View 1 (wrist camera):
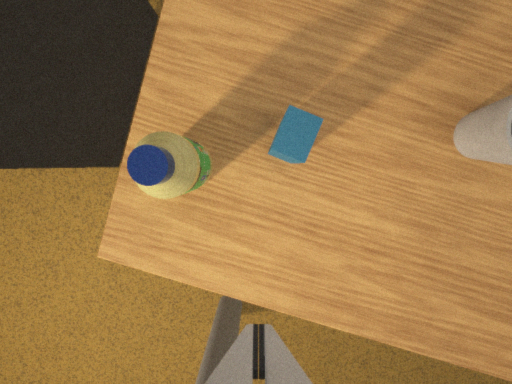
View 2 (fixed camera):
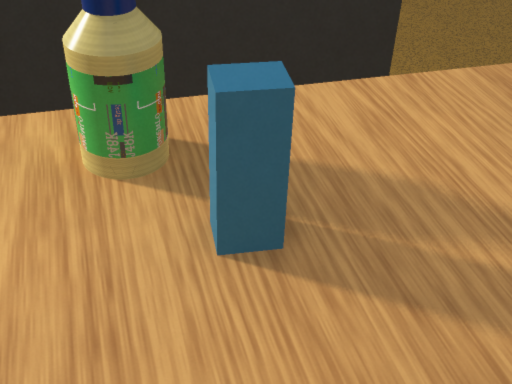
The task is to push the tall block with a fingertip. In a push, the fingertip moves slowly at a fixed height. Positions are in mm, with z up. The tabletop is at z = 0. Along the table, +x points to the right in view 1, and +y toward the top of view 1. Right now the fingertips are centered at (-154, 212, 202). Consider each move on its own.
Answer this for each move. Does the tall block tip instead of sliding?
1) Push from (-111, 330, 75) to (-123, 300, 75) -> Yes.
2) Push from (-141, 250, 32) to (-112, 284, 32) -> No.
